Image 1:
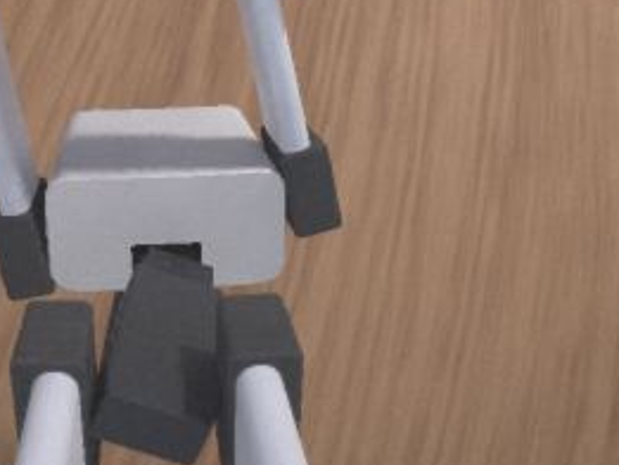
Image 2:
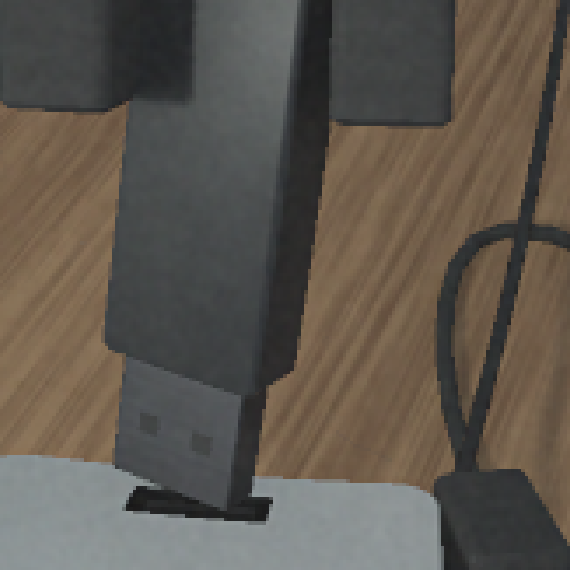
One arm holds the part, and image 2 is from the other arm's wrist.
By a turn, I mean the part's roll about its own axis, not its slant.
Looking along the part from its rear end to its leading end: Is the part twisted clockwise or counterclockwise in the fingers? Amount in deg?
clockwise, 21°
